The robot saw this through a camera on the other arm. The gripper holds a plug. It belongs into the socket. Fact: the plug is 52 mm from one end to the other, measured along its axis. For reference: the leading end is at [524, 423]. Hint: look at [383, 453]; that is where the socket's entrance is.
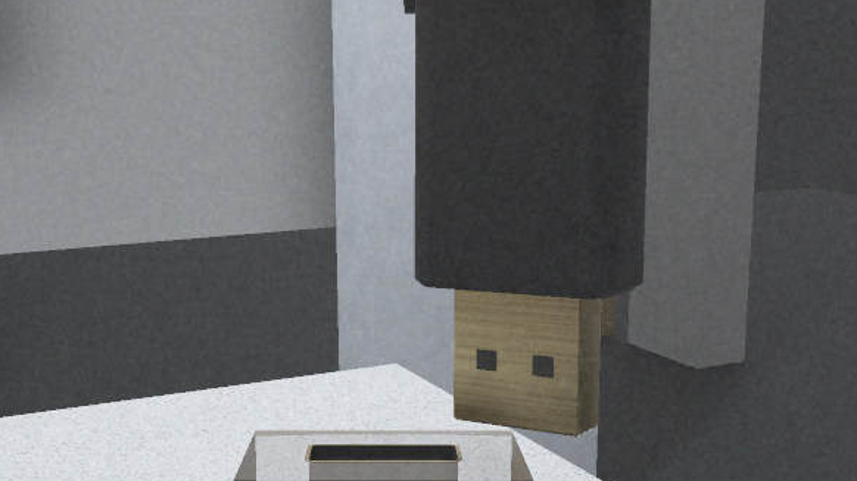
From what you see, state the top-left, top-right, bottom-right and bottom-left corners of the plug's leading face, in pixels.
[451, 419], [475, 409], [599, 426], [579, 438]
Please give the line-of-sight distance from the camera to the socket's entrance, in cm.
9.9 cm
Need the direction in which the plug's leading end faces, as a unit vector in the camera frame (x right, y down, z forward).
[0.00, 0.99, 0.13]
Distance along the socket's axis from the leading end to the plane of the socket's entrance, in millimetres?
1.7 mm
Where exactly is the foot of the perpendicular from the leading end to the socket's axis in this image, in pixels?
[383, 433]
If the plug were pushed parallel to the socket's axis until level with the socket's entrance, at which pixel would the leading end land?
[524, 442]
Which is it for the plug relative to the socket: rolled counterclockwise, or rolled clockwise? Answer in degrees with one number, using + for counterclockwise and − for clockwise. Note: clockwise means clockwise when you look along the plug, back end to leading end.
-32
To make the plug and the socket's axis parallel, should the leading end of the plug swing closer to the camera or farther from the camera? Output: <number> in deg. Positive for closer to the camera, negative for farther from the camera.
0
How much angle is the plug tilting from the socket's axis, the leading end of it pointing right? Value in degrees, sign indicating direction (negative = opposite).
0
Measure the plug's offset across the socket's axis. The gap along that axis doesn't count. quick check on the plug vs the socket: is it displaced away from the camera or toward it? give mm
away from the camera, 4.3 mm
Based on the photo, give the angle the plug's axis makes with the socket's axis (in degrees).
0°
